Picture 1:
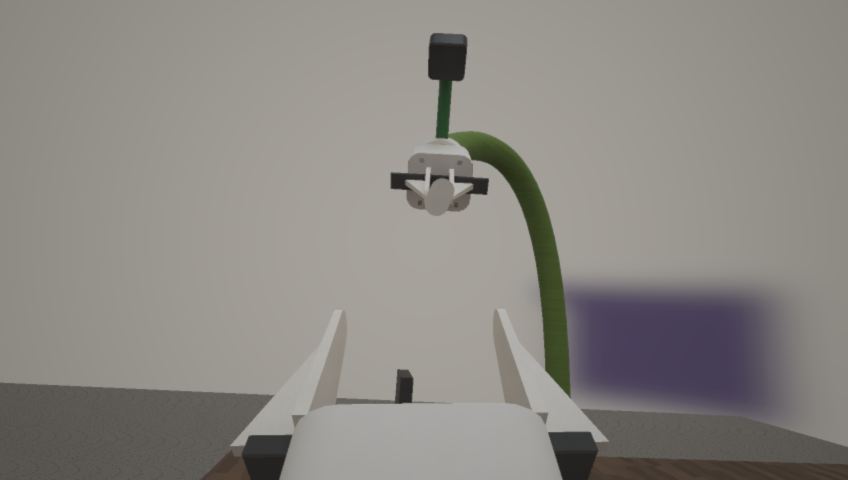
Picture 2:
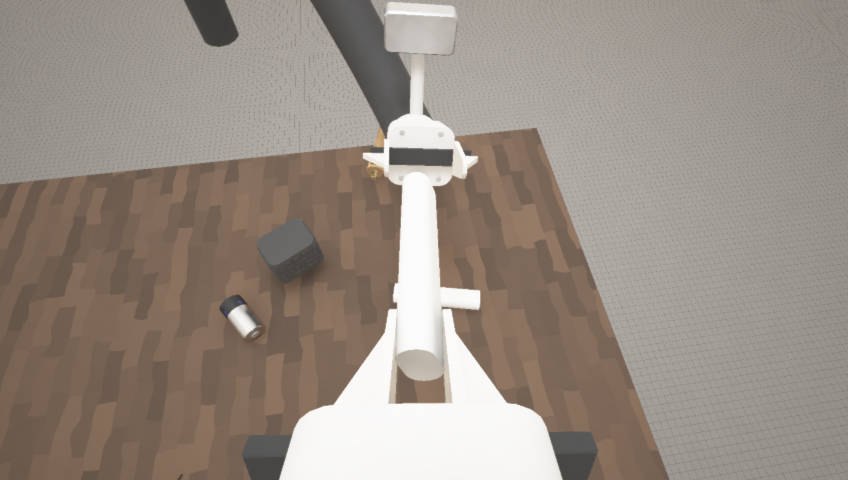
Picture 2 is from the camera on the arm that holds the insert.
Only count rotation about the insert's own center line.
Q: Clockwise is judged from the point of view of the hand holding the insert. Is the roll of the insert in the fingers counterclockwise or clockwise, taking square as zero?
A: counterclockwise
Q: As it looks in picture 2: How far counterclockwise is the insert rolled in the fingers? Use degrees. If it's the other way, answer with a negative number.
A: +19.4
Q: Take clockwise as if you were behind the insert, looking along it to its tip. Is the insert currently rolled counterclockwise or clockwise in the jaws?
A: counterclockwise
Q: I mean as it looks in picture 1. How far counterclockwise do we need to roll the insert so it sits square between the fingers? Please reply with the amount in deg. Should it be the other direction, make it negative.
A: +19.4
